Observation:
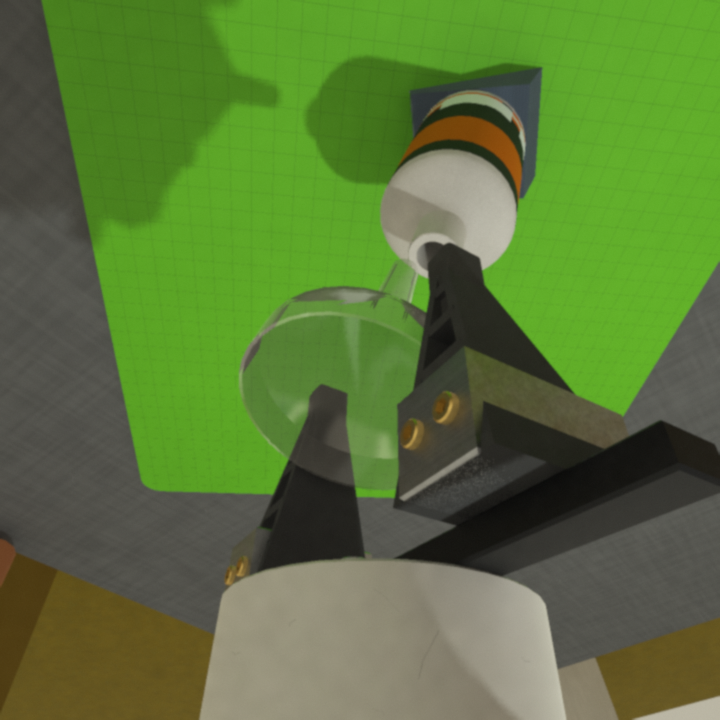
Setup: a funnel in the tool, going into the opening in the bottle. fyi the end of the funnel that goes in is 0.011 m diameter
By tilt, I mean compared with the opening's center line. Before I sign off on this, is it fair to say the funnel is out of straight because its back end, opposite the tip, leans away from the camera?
No

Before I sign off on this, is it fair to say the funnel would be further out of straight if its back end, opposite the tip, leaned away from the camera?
No

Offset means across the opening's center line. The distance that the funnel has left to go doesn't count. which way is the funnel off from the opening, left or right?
left

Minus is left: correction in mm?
7.6 mm

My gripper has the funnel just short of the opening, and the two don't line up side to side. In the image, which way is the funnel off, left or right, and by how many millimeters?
Left, 7.6 mm

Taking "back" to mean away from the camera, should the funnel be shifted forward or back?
back

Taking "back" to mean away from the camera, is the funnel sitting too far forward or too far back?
too far forward
